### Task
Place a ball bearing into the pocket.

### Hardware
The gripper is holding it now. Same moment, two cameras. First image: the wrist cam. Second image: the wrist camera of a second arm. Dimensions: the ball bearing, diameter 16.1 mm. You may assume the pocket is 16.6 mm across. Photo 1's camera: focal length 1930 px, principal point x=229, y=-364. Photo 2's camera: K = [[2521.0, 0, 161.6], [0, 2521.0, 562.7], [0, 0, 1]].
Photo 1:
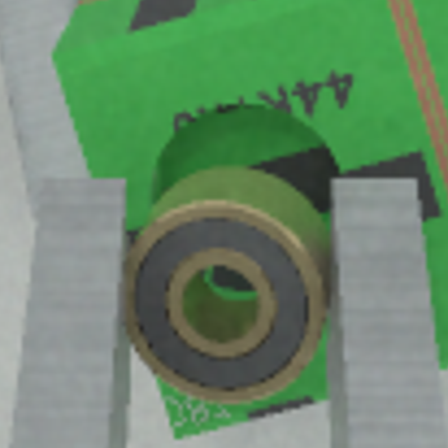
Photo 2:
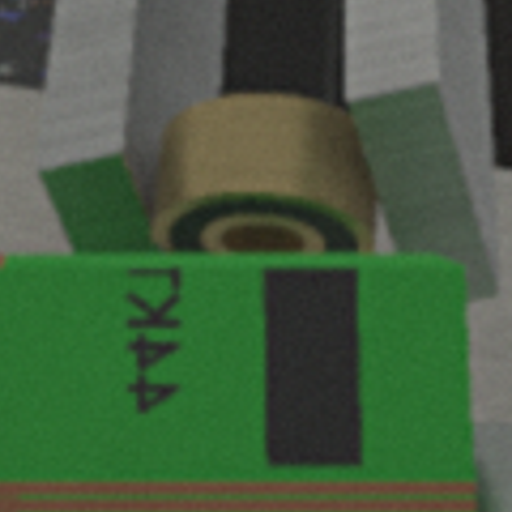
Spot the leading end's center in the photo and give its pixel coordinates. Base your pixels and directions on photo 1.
x=236, y=263
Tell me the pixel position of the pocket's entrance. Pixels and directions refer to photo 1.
x=247, y=198
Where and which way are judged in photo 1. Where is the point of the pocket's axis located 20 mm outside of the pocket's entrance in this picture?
x=230, y=301
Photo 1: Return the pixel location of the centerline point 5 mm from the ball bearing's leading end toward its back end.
x=226, y=289
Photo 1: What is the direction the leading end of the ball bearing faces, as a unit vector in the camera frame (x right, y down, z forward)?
[0.17, -0.08, 0.98]
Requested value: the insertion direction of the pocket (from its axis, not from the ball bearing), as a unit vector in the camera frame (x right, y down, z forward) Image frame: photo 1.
[0.07, -0.10, 0.99]
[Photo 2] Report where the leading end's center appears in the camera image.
x=263, y=242
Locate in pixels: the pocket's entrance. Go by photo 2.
x=254, y=350
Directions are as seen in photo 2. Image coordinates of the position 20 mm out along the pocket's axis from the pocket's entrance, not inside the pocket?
x=250, y=98
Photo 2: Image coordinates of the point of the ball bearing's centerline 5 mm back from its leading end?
x=268, y=179
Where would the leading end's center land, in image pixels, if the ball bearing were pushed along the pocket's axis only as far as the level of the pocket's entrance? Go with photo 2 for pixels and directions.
x=264, y=360
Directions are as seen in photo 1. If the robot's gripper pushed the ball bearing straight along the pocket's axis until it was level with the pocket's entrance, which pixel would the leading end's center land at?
x=243, y=218
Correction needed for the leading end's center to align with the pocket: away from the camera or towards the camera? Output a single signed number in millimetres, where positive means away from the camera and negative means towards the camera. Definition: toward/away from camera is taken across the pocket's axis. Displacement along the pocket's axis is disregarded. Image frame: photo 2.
-1.6
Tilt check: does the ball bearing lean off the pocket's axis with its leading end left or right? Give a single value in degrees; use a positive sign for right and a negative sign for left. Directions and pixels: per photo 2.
-5
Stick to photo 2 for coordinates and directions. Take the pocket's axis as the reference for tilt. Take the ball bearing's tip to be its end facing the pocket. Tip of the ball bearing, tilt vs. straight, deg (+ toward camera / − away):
-2°
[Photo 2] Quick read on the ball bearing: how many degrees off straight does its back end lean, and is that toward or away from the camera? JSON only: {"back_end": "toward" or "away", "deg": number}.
{"back_end": "toward", "deg": 2}
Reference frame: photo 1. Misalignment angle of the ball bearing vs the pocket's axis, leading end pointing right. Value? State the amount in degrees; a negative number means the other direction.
+6
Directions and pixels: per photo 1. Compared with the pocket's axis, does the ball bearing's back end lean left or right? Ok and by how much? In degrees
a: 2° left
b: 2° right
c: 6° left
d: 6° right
c
